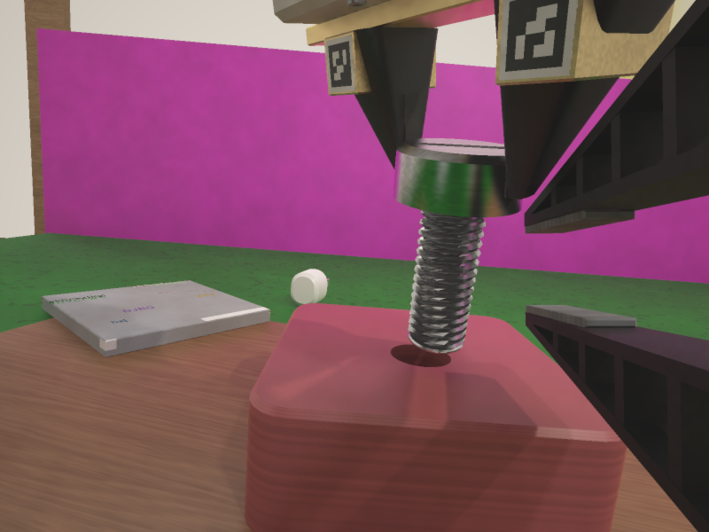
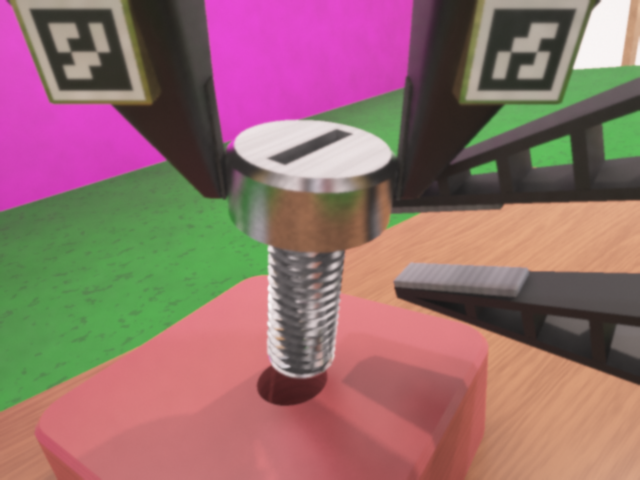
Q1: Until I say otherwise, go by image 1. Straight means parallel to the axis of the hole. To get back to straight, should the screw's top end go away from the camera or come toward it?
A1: Away

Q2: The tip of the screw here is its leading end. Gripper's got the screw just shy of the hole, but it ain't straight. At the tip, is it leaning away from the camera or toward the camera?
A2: Away

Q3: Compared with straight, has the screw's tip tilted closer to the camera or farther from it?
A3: Farther from the camera.

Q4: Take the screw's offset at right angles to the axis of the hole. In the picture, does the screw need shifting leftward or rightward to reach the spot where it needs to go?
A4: It needs shifting leftward.

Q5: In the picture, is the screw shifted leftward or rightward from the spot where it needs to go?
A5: It's shifted rightward.
